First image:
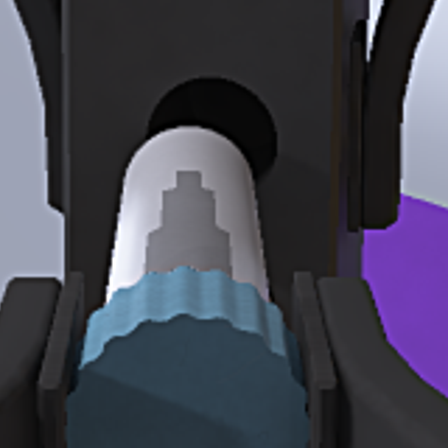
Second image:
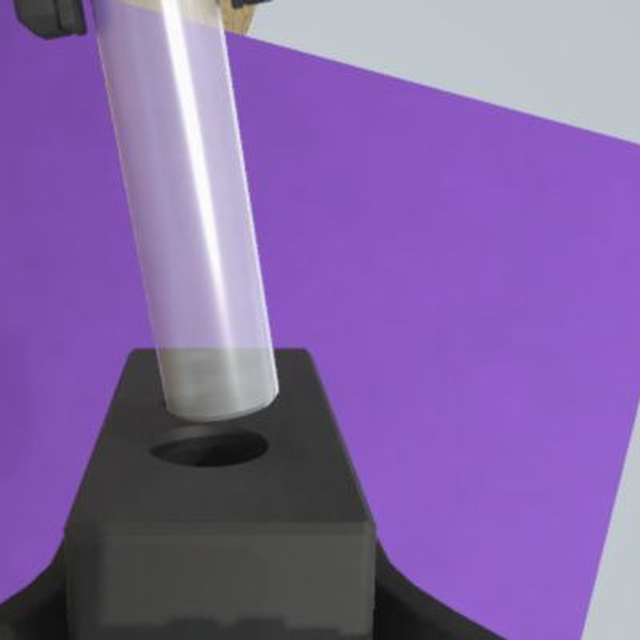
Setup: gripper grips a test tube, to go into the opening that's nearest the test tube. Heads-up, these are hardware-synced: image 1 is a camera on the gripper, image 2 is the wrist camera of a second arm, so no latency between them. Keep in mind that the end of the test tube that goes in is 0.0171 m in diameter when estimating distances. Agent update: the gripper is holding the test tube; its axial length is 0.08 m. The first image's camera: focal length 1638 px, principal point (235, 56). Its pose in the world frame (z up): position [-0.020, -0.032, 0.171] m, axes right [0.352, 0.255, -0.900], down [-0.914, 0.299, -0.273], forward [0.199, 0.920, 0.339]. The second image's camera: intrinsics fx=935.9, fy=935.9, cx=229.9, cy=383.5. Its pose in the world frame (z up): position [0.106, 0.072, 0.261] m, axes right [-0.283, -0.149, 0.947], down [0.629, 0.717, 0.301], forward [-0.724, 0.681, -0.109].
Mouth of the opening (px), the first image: (211, 142)
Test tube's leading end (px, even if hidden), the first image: (188, 188)
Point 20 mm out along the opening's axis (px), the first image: (187, 178)
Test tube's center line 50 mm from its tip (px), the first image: (188, 315)
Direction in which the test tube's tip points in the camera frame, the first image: [-0.03, -0.18, 0.98]
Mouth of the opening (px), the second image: (208, 445)
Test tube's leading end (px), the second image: (223, 403)
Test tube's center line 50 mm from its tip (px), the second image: (164, 59)
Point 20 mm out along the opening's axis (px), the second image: (207, 312)
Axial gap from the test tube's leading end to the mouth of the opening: 5 mm
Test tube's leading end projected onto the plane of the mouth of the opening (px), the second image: (223, 433)
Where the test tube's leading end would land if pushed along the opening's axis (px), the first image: (194, 179)
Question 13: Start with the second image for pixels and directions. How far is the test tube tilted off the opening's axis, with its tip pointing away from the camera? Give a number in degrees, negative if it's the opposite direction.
0
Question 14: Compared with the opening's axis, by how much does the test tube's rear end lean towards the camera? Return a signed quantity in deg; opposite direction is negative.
0
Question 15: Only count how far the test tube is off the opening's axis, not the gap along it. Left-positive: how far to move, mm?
2 mm
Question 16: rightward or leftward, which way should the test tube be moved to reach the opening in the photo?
leftward
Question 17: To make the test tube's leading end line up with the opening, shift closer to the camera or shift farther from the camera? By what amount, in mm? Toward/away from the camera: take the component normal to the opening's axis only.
Closer, 5 mm
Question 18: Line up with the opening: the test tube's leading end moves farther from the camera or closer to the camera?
Closer
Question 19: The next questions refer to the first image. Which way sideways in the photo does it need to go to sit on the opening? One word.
right
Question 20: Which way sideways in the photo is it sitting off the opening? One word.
left
